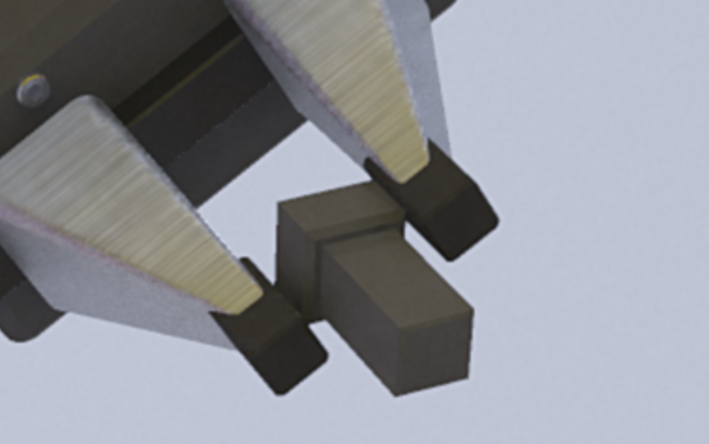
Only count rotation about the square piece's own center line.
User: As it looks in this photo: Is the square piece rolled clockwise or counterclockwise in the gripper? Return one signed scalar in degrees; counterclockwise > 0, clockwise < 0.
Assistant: -31.4
